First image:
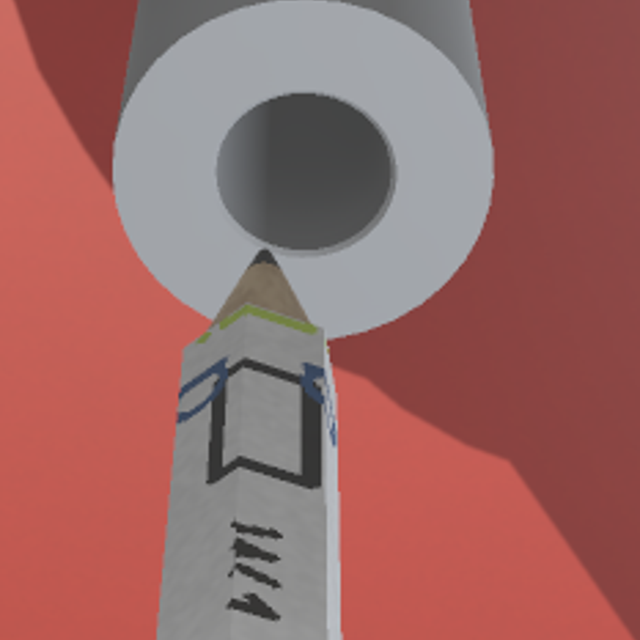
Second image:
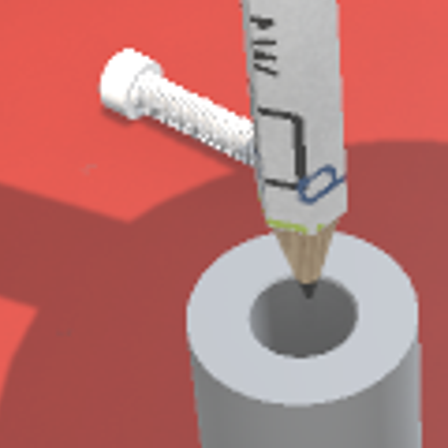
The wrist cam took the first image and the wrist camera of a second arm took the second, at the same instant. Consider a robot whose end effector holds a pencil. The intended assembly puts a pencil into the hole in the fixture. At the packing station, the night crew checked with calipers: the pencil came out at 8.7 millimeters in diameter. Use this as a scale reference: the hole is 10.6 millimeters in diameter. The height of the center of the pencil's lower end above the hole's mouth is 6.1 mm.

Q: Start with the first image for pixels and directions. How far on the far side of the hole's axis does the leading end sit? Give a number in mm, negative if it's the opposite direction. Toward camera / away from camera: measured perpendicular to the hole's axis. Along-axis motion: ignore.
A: 2.2
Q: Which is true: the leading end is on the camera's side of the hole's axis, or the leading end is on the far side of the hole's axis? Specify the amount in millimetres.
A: Far side, 2.2 mm
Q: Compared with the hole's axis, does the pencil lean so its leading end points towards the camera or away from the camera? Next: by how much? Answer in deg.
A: 0.0 degrees
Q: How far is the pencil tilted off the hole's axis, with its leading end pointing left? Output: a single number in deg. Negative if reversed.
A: 0.0
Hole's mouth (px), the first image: (303, 175)
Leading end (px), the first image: (264, 255)
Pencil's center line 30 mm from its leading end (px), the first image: (253, 561)
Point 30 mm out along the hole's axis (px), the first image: (302, 450)
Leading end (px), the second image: (309, 295)
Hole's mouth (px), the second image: (302, 314)
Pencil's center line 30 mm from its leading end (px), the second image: (293, 69)
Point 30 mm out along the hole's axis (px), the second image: (286, 96)
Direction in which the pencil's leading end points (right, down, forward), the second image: [0.02, 0.62, 0.79]
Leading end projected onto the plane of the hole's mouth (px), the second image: (311, 337)
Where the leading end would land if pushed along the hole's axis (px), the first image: (266, 207)
